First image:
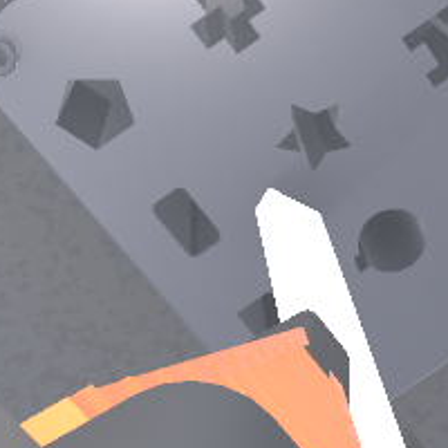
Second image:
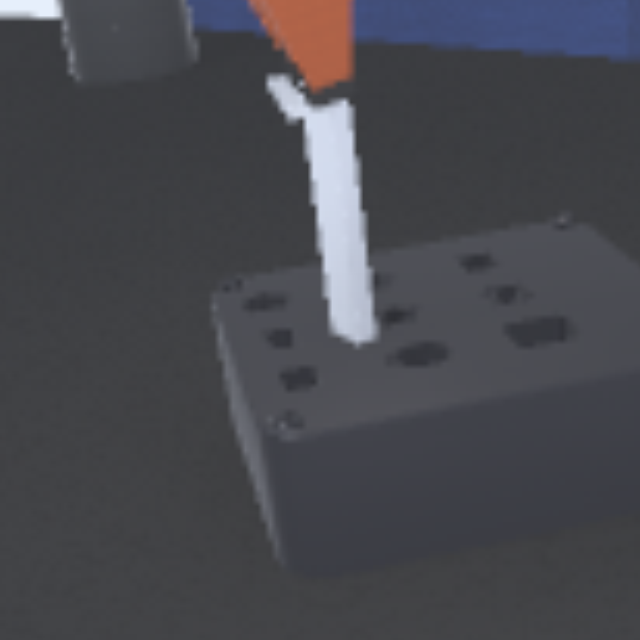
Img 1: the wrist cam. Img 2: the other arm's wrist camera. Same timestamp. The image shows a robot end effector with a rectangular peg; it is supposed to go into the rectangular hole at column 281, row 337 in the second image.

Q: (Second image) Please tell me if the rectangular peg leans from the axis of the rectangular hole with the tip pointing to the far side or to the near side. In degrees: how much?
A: far side, 3°
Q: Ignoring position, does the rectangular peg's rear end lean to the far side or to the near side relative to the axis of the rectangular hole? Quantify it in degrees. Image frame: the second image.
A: near side, 3°
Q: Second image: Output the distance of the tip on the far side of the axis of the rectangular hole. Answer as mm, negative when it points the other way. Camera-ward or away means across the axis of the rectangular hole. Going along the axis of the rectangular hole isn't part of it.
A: -5.8
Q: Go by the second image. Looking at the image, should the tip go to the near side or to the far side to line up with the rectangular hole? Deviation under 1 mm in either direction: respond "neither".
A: far side
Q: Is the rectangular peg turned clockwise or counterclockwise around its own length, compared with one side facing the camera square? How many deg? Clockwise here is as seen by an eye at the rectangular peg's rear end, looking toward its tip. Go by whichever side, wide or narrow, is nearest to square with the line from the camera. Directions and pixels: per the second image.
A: Can't tell exactly from this view: somewhere between 9° clockwise and 52° counterclockwise. I'd look again from closer, or from another side.
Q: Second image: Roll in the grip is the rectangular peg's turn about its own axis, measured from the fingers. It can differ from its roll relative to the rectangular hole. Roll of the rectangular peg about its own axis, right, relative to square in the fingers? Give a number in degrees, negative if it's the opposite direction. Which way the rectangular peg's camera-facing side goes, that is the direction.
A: +24
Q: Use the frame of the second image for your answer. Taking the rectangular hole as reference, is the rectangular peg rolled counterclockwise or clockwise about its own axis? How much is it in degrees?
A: counterclockwise, 24°
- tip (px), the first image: [287, 211]
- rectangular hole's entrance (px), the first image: [187, 223]
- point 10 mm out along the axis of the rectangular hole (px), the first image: [186, 250]
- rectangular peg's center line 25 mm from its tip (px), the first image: [311, 291]
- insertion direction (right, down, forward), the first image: [-0.15, -0.32, 0.94]
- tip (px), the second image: [354, 335]
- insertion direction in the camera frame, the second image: [0.11, 0.88, 0.47]
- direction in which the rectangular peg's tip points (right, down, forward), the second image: [0.10, 0.85, 0.52]
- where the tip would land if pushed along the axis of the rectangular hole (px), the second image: [354, 337]
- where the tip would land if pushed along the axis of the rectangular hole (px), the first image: [287, 209]
